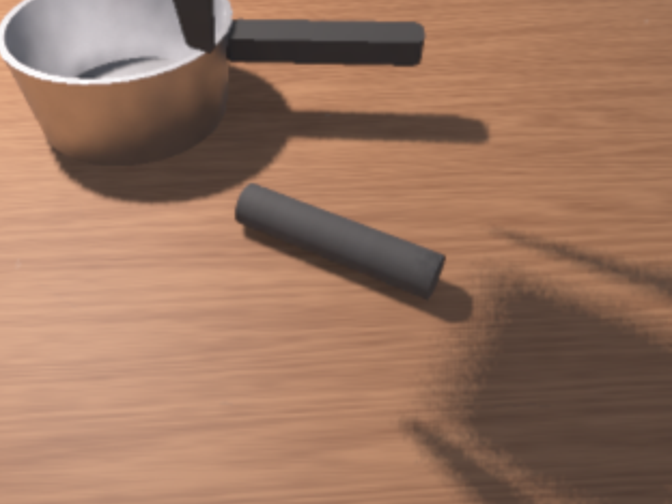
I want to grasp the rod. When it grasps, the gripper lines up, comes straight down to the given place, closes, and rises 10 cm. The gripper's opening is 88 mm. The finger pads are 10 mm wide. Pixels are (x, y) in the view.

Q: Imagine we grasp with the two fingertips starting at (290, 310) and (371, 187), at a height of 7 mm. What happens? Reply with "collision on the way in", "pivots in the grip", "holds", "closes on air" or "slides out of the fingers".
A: holds
